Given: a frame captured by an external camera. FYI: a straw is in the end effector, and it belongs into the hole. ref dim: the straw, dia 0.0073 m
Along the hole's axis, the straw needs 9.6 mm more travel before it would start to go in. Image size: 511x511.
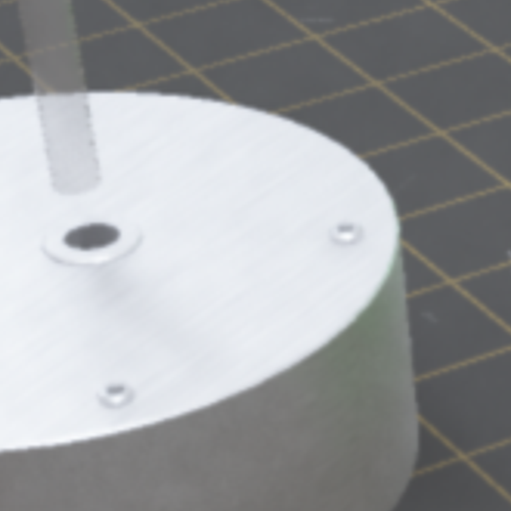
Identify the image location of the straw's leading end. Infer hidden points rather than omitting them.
x=77, y=183

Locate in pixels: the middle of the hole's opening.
x=91, y=236

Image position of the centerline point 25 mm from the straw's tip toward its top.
x=49, y=27

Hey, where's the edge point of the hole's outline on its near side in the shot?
x=93, y=249

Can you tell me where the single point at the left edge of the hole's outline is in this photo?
x=62, y=240

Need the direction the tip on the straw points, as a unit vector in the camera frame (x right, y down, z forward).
[0.05, 0.86, 0.50]

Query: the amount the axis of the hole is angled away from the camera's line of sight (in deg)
63 degrees

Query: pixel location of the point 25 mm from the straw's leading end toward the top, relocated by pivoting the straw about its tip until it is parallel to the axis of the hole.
x=54, y=27

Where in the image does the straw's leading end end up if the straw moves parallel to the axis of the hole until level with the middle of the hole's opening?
x=85, y=241

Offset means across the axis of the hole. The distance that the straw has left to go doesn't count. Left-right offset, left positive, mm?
1.0 mm

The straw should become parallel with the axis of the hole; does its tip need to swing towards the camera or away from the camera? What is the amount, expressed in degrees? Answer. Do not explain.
away, 1 degree

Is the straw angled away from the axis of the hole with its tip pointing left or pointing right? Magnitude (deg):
right, 2 degrees

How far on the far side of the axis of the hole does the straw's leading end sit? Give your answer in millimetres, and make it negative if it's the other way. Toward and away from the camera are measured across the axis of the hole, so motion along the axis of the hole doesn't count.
-1.4
